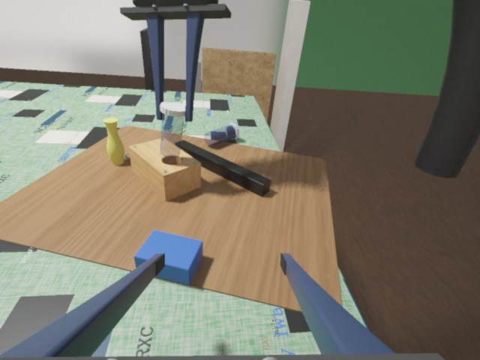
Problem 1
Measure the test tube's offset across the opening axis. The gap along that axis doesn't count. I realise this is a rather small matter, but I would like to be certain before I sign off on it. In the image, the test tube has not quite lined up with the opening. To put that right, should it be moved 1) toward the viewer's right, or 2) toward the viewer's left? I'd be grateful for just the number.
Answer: 1
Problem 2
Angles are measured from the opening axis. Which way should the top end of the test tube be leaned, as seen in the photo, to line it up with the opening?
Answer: Left
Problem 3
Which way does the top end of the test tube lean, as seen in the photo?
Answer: Right
